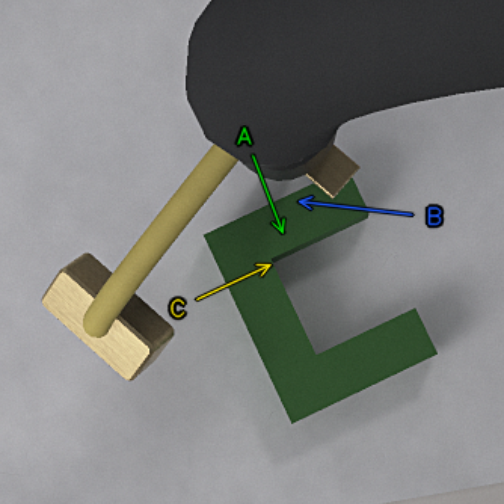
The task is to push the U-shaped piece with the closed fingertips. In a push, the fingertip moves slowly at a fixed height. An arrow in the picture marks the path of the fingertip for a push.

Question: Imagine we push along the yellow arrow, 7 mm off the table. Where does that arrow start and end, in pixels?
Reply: From (196, 299) to (269, 265)

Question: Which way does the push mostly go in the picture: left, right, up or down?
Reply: right

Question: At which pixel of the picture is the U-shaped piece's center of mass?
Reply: (307, 301)

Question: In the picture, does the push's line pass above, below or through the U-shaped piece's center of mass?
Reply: Above it

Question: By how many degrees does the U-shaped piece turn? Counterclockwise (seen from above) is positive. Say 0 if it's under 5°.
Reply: -20
